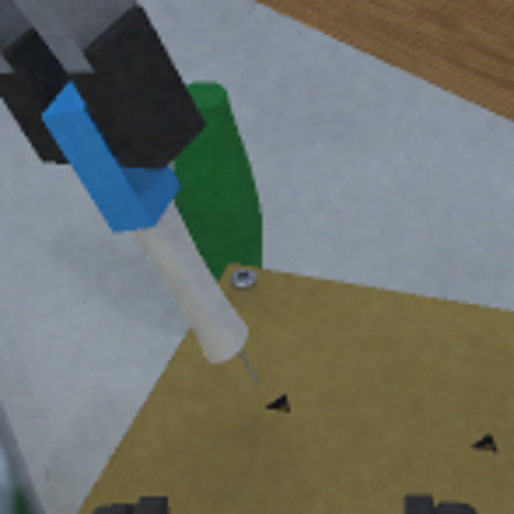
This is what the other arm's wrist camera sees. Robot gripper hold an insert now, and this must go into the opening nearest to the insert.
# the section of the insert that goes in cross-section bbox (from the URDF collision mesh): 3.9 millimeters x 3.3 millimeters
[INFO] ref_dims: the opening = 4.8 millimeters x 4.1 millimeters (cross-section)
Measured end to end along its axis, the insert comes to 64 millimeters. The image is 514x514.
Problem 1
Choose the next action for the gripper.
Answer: Swing the insert's top 19° right and 7° toward the camera, pivoting on its leading end. Shift the insert 4.3 mm right and 0.9 mm toward the camera. Then push it straight in.
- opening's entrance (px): (280, 404)
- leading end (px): (253, 386)
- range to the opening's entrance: 25.1 cm
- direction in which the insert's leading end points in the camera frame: [0.36, 0.73, 0.58]
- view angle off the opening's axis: 45°
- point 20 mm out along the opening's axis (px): (269, 323)
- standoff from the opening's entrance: 4.5 mm
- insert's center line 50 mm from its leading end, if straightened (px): (221, 158)
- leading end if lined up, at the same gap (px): (277, 387)
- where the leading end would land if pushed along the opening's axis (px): (256, 404)
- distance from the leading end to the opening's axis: 4.4 mm
